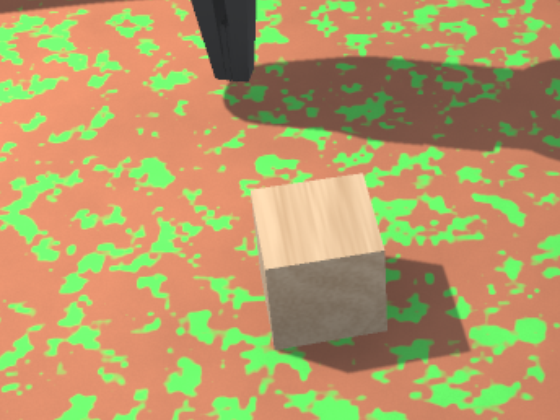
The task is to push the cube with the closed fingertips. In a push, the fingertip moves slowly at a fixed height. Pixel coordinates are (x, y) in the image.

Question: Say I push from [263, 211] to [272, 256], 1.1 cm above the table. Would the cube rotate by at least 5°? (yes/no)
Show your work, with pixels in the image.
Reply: In the image, it goes mostly down.
The center of mass is at [319, 260]. Projected to the push's height, it's at [320, 278].
The push's line passes left of the center of mass.
Pushing down, left of the center of mass, turns it counterclockwise.
Answer: yes
